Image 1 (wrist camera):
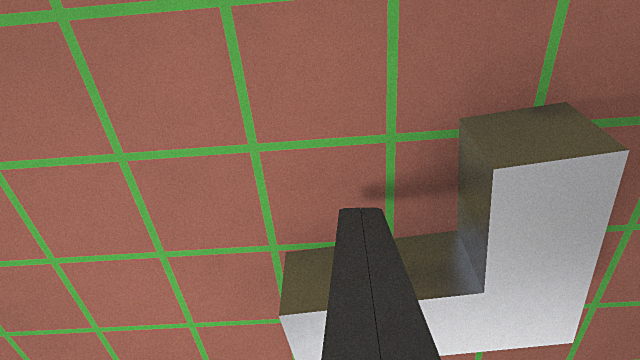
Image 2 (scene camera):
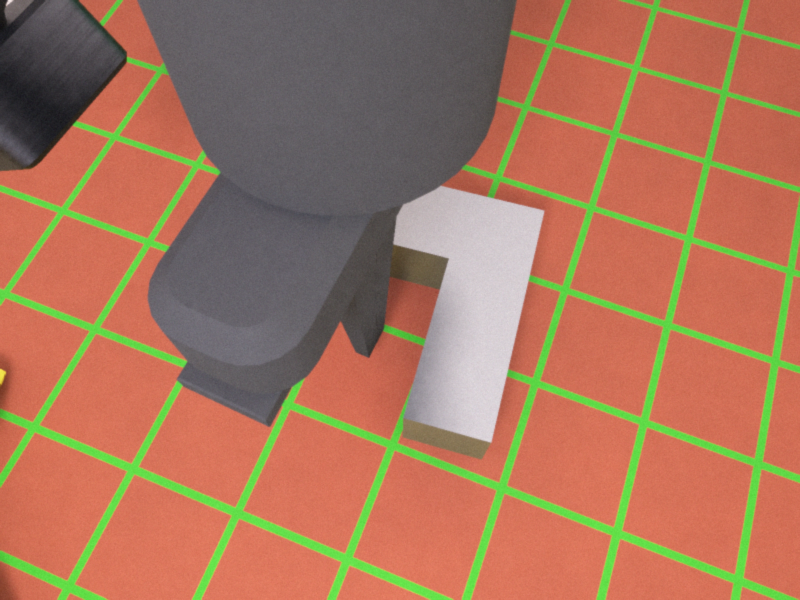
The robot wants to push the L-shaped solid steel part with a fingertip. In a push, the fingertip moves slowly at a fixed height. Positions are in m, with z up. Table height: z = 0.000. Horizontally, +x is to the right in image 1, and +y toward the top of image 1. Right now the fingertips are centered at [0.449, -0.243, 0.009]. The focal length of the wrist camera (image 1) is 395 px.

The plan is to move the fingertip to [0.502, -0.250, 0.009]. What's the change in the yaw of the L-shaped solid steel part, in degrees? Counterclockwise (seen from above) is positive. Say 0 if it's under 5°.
-23

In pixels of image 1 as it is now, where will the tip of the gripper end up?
[524, 230]

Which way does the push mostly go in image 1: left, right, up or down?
right

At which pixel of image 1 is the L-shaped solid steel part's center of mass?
[450, 267]

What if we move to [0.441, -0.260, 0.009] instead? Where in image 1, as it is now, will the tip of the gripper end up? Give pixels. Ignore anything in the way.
[333, 252]
